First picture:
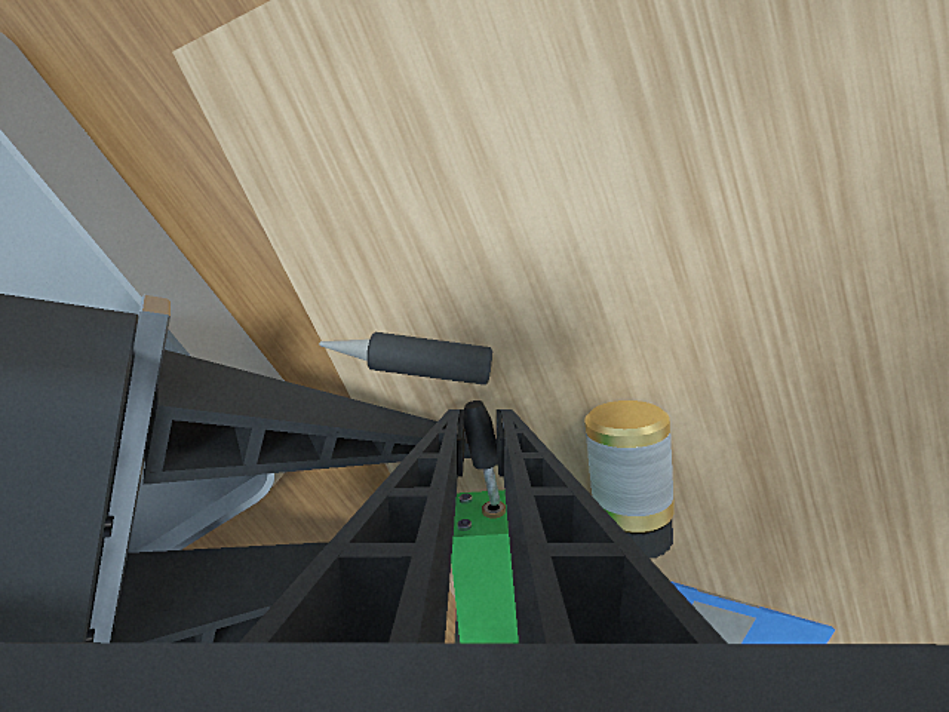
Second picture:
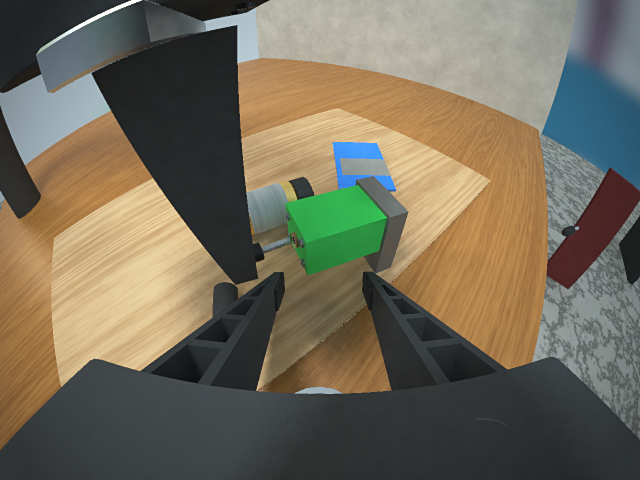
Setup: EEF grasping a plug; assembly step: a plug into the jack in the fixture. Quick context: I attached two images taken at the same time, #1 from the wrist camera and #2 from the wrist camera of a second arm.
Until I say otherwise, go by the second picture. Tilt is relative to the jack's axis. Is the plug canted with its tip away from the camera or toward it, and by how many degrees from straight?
Tip away from the camera, 6.9°

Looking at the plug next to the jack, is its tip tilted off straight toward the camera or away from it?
Its tip is tilted off away from the camera.

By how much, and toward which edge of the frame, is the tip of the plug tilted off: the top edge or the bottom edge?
2.9° toward the top edge

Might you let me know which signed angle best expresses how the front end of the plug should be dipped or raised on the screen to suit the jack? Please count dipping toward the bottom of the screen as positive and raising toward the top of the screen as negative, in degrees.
+2.9°

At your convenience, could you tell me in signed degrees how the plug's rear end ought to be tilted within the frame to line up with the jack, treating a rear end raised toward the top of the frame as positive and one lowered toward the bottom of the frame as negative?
+2.9°
